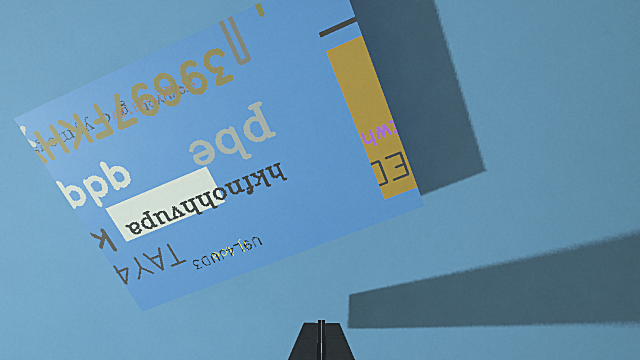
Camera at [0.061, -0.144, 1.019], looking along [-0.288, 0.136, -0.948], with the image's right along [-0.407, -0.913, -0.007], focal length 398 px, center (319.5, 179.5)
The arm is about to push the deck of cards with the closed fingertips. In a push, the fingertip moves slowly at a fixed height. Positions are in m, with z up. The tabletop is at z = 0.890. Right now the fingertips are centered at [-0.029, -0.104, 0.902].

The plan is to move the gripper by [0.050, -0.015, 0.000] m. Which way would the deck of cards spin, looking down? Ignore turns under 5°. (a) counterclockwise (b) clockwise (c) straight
a

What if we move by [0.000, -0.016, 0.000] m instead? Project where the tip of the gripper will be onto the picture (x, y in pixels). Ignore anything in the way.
[362, 322]

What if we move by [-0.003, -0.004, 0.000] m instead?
[335, 339]
